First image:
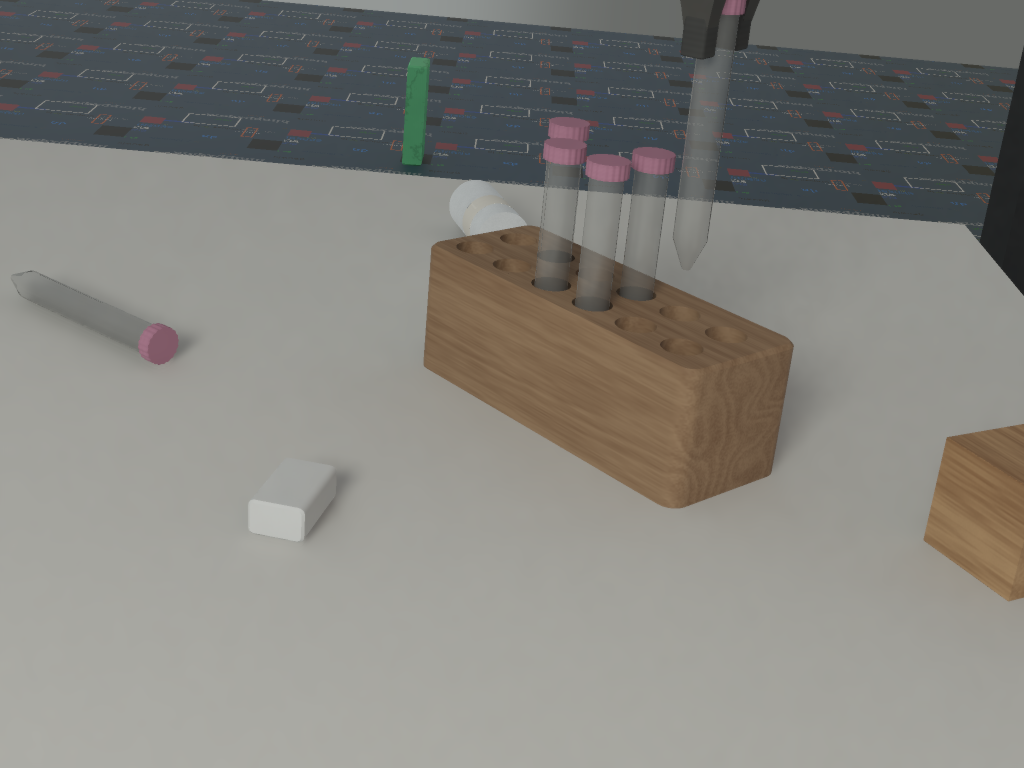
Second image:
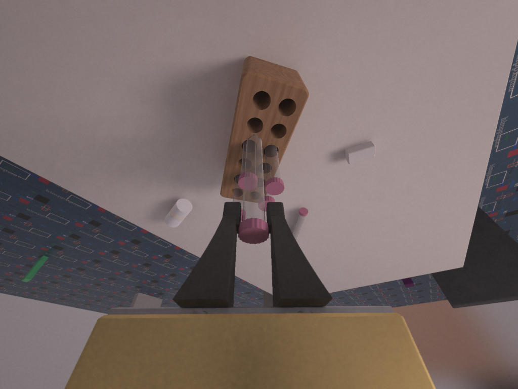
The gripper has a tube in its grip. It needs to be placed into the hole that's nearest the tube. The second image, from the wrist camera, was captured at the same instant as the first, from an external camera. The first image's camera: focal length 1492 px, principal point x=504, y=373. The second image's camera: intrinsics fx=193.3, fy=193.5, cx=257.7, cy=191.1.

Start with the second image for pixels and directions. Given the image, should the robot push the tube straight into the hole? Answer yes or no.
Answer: Yes. It's lined up and straight, so slide it straight in.
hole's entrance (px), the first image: x=679, y=313
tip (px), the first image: x=685, y=268
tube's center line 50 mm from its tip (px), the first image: x=703, y=141
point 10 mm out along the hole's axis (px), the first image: x=683, y=289
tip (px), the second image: x=254, y=135
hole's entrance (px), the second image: x=255, y=125
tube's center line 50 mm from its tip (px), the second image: x=254, y=171
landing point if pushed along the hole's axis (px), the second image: x=254, y=126
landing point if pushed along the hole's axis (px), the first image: x=679, y=312
